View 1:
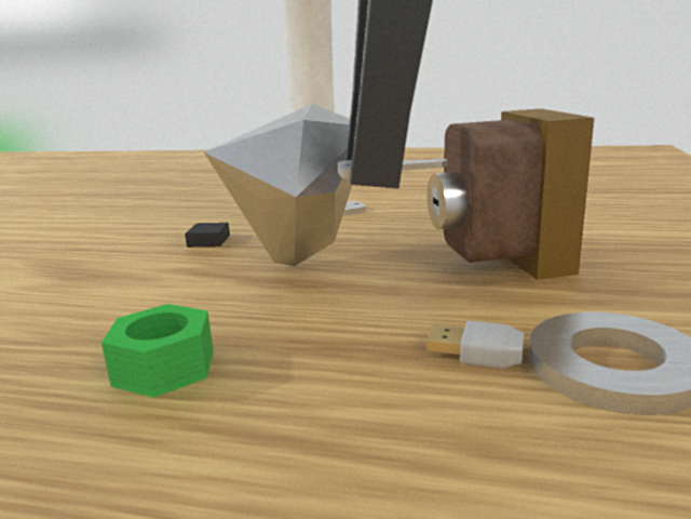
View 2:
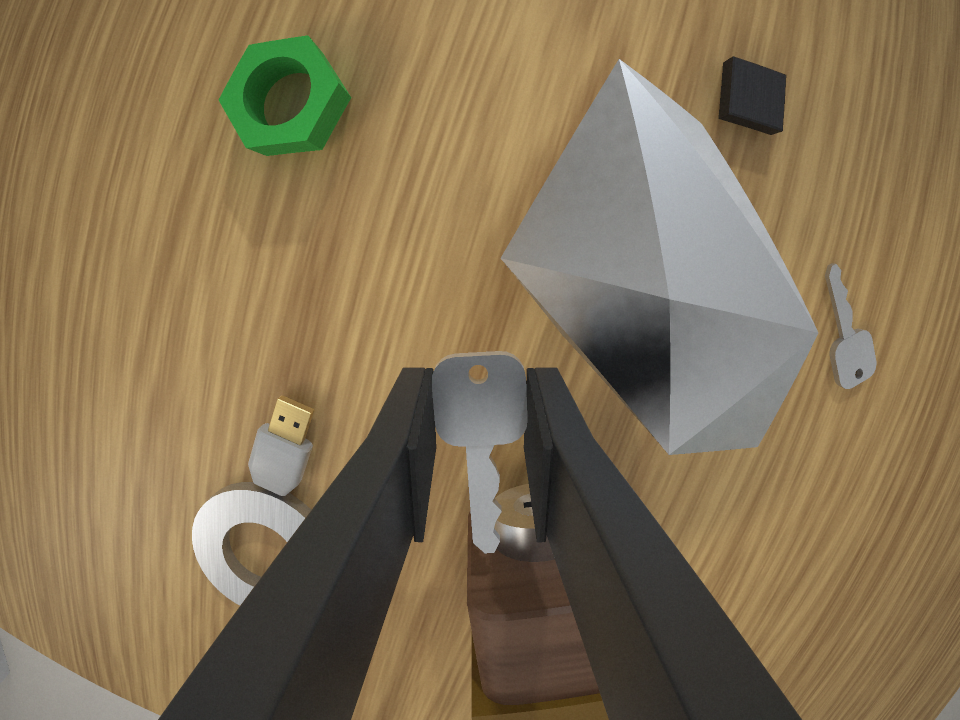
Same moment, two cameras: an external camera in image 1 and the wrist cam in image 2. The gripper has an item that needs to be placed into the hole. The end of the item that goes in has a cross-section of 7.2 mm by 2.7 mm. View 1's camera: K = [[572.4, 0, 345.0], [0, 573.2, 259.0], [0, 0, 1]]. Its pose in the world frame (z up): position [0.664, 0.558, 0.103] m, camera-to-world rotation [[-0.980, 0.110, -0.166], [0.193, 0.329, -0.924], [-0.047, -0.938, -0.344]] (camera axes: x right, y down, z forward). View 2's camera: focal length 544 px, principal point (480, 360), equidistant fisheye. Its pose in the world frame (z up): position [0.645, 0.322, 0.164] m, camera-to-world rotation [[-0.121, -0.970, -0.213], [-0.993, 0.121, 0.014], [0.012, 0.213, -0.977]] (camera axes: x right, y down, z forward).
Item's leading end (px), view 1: (446, 162)
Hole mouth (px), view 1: (435, 201)
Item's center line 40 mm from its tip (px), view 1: (354, 169)
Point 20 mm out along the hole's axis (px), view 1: (394, 205)
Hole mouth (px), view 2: (537, 503)
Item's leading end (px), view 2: (489, 550)
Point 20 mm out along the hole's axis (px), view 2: (531, 434)
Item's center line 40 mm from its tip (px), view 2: (479, 383)
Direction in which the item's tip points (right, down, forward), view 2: [0.06, 0.97, 0.22]
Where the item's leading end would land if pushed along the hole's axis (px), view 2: (489, 550)
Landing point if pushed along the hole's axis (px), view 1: (447, 162)

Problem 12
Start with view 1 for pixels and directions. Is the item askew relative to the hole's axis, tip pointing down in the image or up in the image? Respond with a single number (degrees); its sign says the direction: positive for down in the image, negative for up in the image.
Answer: 1.0

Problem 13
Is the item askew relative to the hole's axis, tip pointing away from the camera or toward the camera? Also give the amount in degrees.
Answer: Toward, 3.4 deg

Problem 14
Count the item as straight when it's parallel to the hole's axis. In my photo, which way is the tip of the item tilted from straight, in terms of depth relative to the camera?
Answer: Toward the camera

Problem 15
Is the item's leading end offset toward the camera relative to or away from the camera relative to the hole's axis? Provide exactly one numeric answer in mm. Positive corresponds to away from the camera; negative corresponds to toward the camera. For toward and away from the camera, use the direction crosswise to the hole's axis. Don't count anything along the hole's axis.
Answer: -18

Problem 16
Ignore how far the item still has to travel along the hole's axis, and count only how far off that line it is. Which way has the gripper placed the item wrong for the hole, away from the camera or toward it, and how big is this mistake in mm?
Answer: Toward the camera, 18 mm.

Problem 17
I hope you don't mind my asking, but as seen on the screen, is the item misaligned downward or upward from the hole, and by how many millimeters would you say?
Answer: Upward, 17 mm

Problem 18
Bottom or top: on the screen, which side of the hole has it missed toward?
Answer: top

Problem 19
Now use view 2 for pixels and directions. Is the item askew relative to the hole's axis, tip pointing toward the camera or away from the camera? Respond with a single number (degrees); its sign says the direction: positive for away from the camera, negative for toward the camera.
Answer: 0.1

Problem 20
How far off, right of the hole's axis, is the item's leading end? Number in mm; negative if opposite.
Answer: -13

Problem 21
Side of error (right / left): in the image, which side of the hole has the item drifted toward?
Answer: Left
